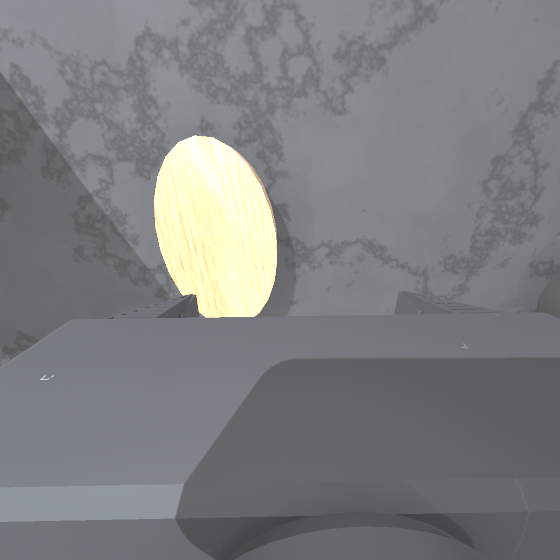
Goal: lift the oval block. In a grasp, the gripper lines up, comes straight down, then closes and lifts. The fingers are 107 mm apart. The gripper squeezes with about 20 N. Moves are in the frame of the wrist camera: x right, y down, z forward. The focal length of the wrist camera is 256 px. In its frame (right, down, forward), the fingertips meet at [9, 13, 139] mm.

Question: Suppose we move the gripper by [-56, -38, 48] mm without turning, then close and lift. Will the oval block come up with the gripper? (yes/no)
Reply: yes
